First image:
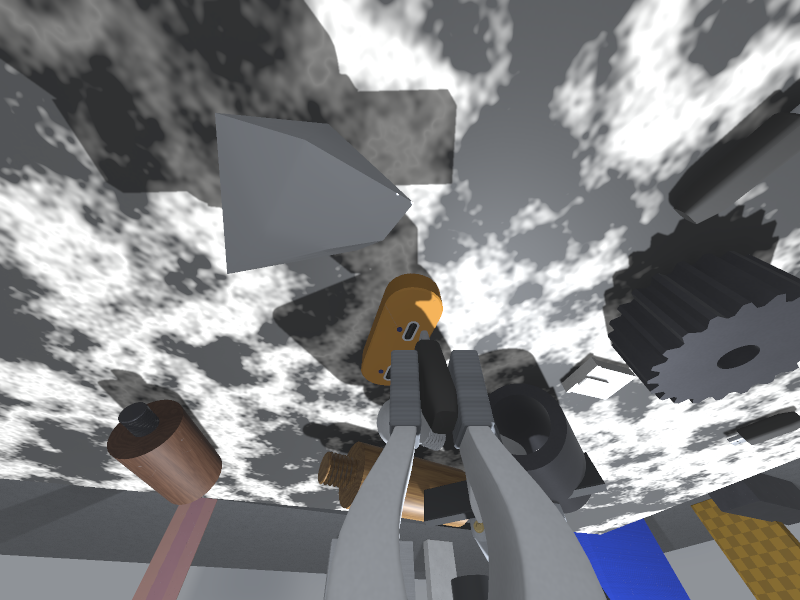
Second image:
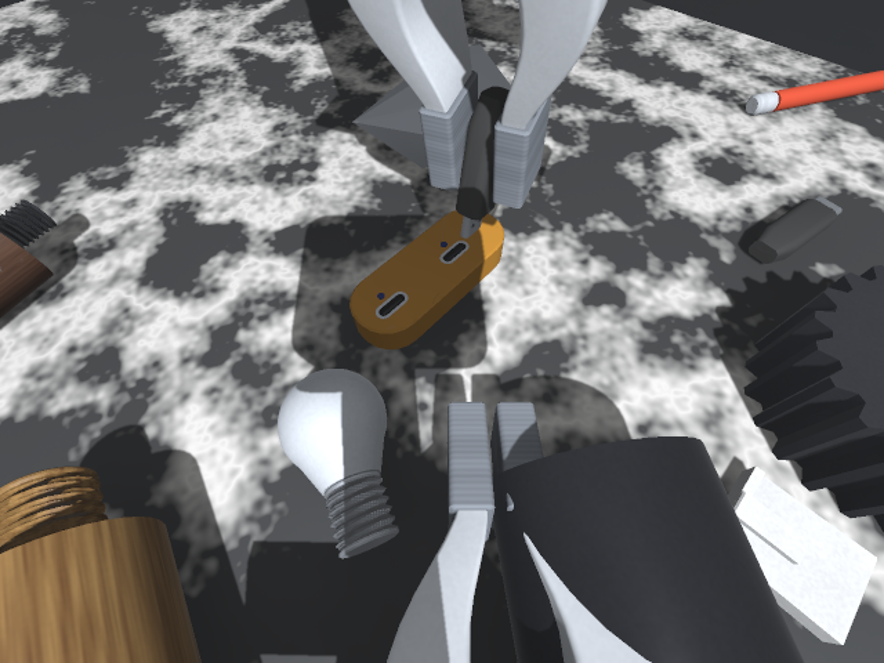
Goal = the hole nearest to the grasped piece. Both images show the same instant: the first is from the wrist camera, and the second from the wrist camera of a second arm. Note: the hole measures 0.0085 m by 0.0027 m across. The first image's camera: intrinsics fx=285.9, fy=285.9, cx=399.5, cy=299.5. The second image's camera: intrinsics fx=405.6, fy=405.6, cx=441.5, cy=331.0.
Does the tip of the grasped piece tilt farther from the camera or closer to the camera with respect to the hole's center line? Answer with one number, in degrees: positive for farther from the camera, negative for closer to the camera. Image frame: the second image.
-10
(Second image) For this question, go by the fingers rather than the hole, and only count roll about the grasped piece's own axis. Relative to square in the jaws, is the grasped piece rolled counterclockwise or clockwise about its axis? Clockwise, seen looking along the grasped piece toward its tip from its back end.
Clockwise
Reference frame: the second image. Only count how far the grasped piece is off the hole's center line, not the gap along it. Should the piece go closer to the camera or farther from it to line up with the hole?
Closer
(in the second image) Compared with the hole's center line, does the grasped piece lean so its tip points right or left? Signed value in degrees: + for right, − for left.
-7
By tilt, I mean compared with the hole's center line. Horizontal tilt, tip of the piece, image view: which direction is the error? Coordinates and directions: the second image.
Left
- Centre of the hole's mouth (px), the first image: (410,331)
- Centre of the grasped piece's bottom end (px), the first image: (422,340)
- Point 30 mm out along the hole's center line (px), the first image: (416,405)
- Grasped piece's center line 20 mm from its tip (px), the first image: (433,380)
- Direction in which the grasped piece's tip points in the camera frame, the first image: [-0.08, -0.43, 0.90]
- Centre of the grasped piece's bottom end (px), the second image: (470,231)
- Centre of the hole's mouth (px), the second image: (454,252)
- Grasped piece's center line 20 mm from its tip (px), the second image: (484,159)
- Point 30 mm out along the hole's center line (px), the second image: (455,159)
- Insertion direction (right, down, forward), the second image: [0.02, 0.51, 0.86]
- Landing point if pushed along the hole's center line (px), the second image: (469,249)
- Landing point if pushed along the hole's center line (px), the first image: (420,325)
